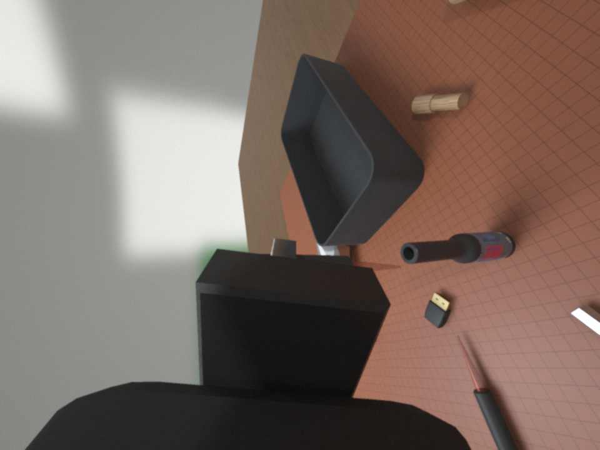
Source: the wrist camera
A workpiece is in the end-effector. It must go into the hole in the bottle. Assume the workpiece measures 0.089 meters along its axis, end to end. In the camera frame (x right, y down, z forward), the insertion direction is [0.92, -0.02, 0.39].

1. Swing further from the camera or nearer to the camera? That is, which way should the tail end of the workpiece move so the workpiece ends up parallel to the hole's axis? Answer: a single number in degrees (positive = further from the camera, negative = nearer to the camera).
2
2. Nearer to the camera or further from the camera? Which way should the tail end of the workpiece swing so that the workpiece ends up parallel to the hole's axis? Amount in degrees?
Further, 2°
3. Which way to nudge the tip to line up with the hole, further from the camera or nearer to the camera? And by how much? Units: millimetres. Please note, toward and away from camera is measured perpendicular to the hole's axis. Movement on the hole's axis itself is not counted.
Nearer, 7 mm
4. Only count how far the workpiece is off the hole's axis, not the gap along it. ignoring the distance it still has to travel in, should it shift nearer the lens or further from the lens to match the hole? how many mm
nearer the lens, 7 mm
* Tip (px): (399, 266)
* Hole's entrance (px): (408, 253)
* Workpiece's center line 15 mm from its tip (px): (380, 266)
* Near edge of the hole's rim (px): (414, 252)
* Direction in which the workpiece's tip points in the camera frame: [0.91, 0.07, 0.40]
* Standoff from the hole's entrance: 1 mm
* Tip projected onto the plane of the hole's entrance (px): (401, 266)
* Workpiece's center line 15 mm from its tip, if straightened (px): (380, 269)
